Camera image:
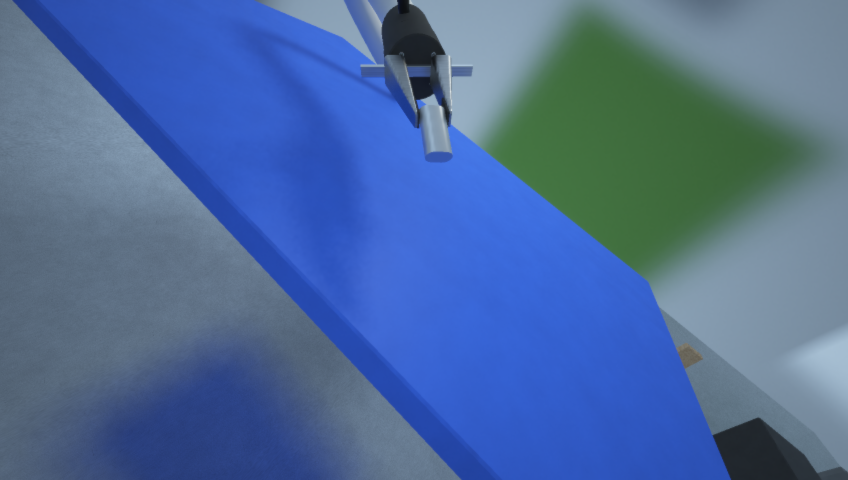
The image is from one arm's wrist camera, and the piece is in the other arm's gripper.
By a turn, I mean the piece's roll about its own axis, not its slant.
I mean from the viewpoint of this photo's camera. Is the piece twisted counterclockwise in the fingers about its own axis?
no

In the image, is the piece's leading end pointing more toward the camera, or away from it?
toward

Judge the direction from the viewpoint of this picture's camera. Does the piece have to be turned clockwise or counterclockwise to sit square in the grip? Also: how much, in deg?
counterclockwise, 9°

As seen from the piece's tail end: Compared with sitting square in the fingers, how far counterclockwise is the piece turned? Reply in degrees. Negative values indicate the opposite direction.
9

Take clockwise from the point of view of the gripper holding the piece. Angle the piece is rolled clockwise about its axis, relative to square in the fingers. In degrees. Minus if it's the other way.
-9
